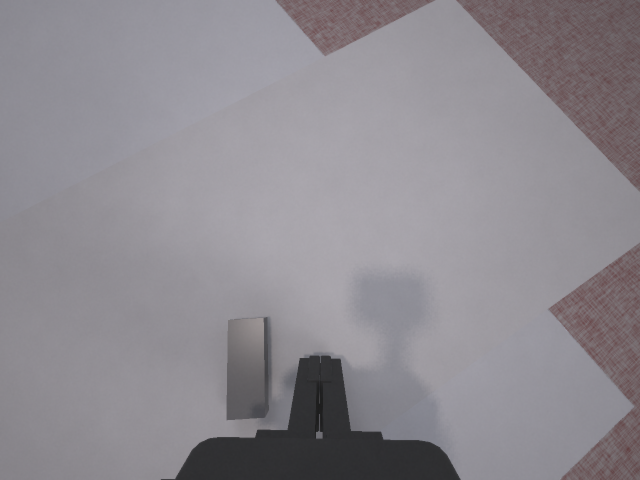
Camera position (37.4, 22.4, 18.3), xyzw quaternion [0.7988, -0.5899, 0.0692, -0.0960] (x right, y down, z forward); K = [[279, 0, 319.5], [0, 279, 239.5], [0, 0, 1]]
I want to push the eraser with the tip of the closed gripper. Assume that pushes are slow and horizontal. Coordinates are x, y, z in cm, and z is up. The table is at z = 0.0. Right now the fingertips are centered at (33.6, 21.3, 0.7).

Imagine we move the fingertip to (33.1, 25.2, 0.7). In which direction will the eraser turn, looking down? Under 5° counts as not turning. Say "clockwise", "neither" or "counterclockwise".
neither
